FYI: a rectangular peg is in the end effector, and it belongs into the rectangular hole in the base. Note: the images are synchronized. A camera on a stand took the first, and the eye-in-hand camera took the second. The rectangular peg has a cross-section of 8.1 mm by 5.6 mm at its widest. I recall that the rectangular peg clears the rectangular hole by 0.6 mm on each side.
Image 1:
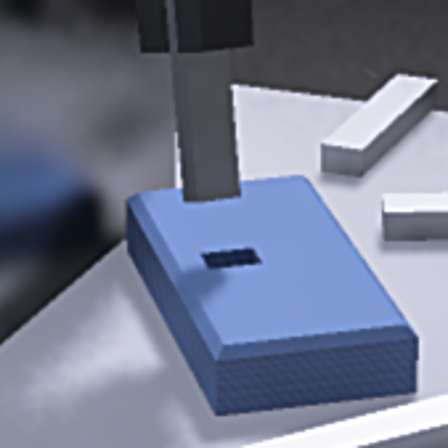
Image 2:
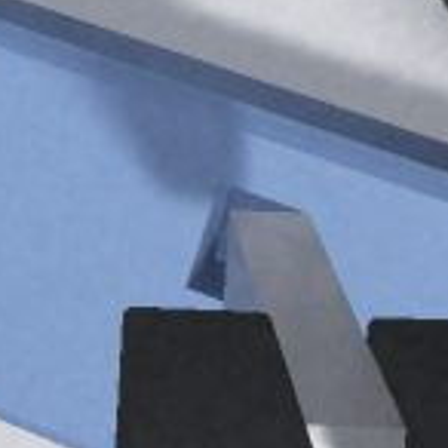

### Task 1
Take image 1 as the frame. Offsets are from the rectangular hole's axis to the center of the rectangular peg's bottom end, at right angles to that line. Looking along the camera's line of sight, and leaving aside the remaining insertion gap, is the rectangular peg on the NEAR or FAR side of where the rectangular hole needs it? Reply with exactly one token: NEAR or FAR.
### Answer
FAR
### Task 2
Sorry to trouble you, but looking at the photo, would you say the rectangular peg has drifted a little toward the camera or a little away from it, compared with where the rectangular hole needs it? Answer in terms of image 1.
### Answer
away
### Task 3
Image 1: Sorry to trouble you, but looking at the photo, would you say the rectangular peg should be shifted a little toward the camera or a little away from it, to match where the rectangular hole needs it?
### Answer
toward
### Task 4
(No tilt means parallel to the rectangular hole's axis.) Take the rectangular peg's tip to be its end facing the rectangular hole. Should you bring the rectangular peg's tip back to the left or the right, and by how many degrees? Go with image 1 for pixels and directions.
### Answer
The left, 5°
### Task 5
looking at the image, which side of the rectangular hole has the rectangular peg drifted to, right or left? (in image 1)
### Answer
left
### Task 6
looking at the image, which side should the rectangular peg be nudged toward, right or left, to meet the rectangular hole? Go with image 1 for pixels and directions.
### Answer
right
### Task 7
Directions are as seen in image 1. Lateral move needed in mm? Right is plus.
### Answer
3.2 mm
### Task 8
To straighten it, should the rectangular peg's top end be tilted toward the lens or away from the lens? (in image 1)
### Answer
Toward the lens, 18 degrees.
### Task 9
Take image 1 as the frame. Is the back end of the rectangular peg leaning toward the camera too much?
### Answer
No
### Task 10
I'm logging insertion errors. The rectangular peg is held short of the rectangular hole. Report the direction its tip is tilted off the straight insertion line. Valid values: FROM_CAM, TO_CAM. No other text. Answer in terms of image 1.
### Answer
TO_CAM
